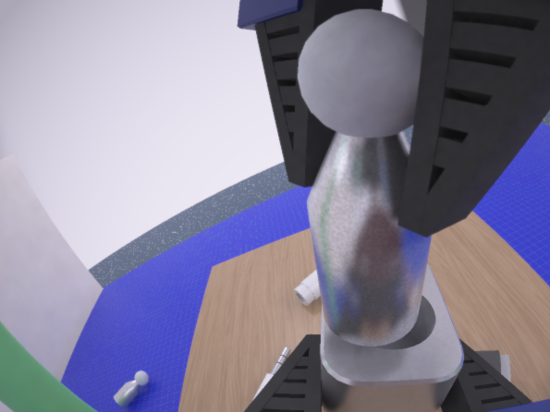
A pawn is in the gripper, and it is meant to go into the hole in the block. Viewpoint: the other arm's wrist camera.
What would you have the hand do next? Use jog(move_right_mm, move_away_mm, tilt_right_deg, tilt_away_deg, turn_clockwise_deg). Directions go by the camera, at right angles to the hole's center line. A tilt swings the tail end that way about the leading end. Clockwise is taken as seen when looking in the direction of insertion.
jog(3.8, 5.5, 3, 6, 0)
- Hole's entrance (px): (388, 312)
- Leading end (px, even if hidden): (370, 308)
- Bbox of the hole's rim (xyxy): [340, 282, 435, 349]
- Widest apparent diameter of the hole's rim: 96 px
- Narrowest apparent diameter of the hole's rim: 66 px
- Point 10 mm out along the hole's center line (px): (394, 275)
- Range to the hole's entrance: 6.7 cm

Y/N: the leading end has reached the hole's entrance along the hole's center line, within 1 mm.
No
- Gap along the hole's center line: 5.5 mm
